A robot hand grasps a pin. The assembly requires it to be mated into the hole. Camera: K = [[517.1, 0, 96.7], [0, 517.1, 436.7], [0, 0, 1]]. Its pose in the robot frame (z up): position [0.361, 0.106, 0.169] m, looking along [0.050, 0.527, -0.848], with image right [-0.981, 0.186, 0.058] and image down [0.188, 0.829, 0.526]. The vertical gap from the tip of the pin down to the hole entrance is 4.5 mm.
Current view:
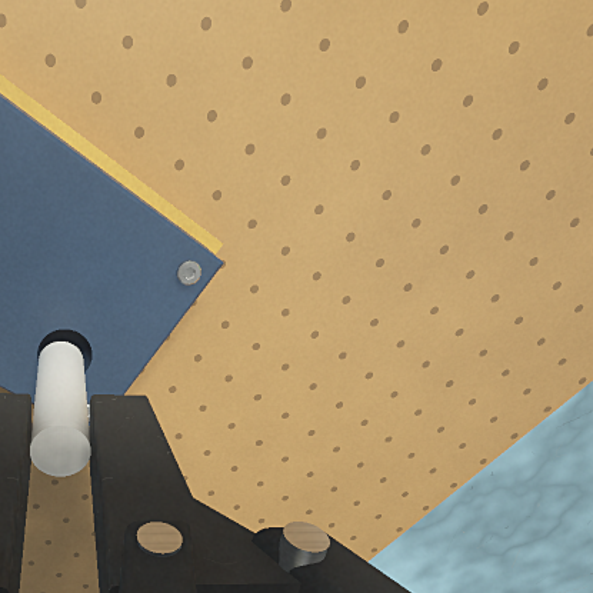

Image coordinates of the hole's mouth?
(64, 355)
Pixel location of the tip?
(61, 362)
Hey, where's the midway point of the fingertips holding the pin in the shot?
(60, 424)
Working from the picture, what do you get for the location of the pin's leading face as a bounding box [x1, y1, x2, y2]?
[38, 341, 83, 382]
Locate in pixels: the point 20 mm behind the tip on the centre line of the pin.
(60, 406)
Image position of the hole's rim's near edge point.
(64, 329)
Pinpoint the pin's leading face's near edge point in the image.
(61, 341)
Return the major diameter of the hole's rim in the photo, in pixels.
55 px
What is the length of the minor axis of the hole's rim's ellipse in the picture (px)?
51 px
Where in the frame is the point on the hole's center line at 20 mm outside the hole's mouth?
(65, 396)
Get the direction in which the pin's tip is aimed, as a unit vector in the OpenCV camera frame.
[-0.06, -0.53, 0.85]
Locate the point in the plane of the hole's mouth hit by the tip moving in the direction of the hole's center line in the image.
(61, 354)
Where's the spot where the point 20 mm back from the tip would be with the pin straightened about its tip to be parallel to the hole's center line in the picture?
(61, 406)
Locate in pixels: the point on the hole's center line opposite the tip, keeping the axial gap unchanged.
(64, 363)
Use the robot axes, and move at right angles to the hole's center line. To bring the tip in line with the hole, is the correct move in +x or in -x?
-x
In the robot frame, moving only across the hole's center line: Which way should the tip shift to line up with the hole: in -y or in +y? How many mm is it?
+y, 0.4 mm
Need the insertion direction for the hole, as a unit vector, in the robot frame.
[0.00, 0.00, -1.00]
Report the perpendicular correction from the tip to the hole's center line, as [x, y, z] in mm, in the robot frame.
[-0.7, 0.4, 0.0]
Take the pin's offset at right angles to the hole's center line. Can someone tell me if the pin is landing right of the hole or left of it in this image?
It's landing left of it.
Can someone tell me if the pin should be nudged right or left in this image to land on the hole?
It should be nudged right.
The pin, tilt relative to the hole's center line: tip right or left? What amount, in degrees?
0 deg
